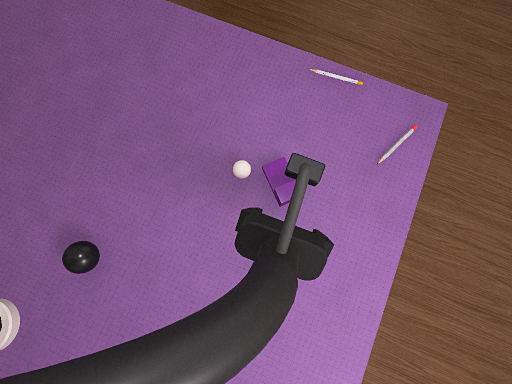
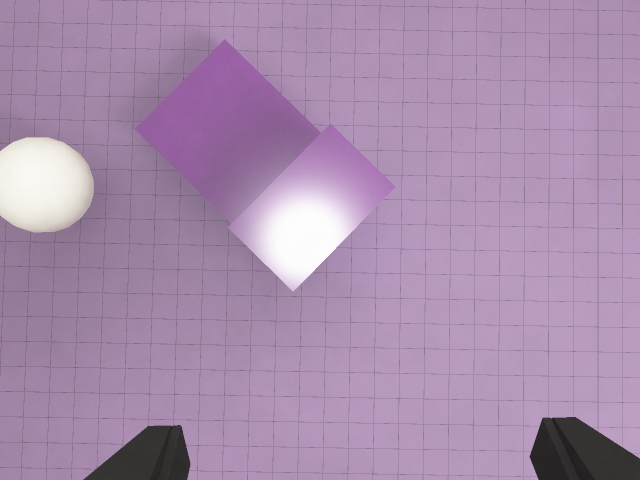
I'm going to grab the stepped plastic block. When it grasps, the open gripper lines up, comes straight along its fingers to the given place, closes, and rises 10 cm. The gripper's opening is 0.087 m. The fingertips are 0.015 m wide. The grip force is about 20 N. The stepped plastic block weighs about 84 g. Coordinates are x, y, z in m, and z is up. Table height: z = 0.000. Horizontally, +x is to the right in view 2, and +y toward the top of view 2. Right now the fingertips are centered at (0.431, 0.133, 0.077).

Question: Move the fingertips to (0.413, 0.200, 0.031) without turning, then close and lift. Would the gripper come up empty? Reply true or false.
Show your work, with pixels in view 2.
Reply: Open fingertips: (169, 196) and (424, 191)
Their height above the table: 0.031 m
Way in: clear.
The fingers overlap it by 0.014 m from their tips.
Width at the pads: 0.055 m
Once gripped, the pads press on it head-on.
Weight: about 84 g
Center of mass: (279, 181)
The pads can hold that.
Answer: false

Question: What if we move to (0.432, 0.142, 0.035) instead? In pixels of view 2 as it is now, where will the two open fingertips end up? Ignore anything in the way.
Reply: (224, 371) and (486, 366)

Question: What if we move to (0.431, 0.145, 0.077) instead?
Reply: (187, 395) and (534, 388)
